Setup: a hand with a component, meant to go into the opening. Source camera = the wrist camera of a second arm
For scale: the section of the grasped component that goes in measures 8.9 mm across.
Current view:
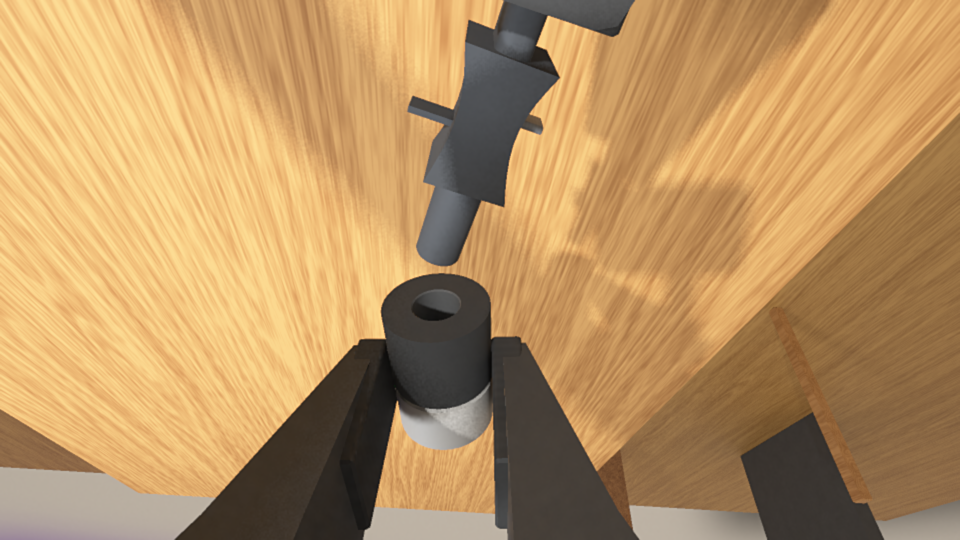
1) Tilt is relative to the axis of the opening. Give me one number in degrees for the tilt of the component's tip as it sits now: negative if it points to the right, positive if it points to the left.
+20.3°
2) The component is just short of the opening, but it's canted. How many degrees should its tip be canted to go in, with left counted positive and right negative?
-20.3°
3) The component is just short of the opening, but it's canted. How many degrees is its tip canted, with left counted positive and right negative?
+20.3°
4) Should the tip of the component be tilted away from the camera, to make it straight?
No
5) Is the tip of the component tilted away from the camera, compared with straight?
Yes
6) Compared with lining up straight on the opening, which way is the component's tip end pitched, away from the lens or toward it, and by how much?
Away from the lens, 5.2°
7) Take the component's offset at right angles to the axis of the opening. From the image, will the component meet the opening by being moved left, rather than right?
Yes
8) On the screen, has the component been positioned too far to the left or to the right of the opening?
It has been positioned too far to the right.
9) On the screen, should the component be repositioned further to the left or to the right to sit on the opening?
It should be repositioned further to the left.
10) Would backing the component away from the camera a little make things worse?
Yes
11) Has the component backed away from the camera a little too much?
Yes
